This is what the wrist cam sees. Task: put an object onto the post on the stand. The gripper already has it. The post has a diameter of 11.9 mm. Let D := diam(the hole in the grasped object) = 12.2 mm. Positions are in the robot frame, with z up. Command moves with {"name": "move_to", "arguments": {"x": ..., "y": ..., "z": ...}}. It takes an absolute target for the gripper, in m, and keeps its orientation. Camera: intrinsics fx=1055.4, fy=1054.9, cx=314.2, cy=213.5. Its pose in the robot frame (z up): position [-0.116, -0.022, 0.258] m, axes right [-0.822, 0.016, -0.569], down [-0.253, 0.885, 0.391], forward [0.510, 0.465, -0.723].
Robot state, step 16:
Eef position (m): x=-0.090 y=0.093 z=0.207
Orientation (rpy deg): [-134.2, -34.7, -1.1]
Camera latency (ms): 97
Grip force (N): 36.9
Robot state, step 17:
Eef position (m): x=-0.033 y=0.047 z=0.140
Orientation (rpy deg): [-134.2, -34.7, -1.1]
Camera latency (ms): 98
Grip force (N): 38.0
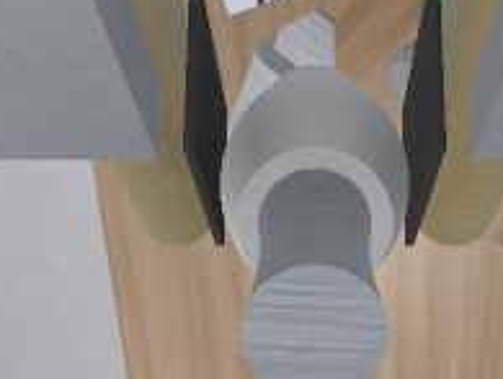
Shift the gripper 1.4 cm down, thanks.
{"name": "move_to", "arguments": {"x": -0.033, "y": 0.047, "z": 0.126}}
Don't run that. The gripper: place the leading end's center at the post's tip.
{"name": "move_to", "arguments": {"x": -0.034, "y": 0.049, "z": 0.110}}
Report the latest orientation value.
[-134.2, -34.7, -1.1]
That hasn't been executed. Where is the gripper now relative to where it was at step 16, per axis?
x=0.057 y=-0.046 z=-0.067
